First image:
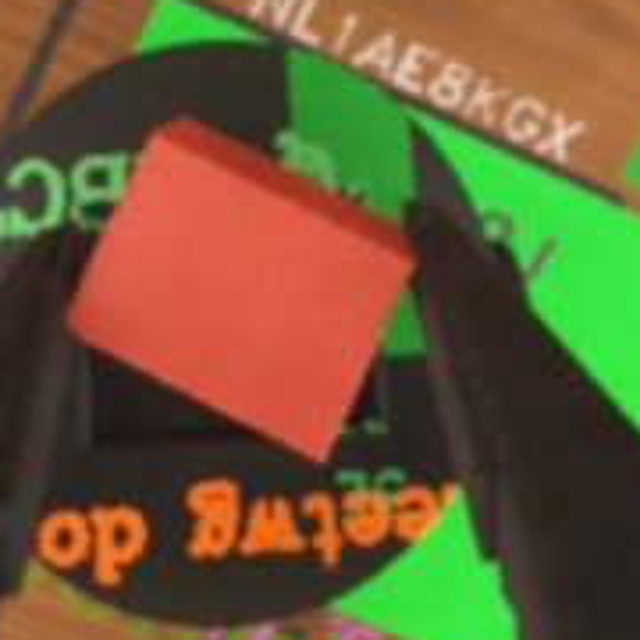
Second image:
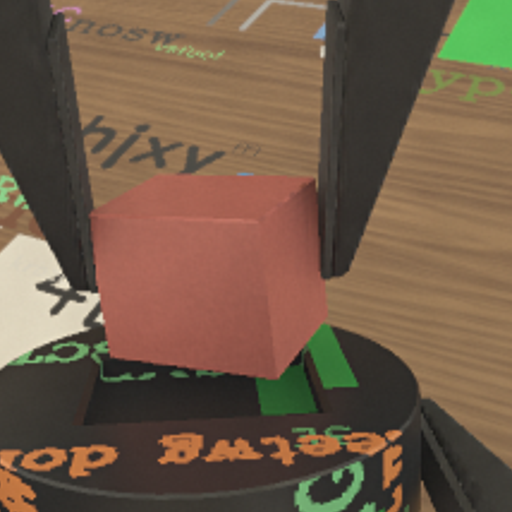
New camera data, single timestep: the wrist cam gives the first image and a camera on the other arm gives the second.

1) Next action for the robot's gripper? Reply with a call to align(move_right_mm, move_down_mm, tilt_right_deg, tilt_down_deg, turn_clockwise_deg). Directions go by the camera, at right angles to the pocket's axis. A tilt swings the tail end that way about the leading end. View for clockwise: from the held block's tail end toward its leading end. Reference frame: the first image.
align(-2.4, 6.2, 5, -7, -29)
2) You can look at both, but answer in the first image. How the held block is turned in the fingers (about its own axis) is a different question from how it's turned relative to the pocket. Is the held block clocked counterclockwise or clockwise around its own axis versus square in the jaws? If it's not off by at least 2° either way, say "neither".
Clockwise
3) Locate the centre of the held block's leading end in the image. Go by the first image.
(254,252)
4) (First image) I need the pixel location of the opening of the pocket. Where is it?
(230,315)
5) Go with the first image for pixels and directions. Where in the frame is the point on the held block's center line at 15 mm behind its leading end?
(242,281)
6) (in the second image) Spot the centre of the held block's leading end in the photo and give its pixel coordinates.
(221,338)
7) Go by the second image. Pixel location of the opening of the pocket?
(202,379)
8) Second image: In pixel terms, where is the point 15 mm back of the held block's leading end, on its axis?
(207,233)
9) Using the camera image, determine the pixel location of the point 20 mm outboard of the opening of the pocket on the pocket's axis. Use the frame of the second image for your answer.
(195,227)
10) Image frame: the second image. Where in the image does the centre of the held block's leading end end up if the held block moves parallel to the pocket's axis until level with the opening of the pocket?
(222,361)
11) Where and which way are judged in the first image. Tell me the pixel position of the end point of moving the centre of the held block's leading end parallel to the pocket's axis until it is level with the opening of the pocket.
(254,250)
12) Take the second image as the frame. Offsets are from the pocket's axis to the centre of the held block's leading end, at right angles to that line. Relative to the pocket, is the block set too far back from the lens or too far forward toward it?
Too far back from the lens, 6.1 mm.
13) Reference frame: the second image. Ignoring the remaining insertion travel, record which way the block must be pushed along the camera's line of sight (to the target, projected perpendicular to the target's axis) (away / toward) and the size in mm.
Toward, 6.1 mm
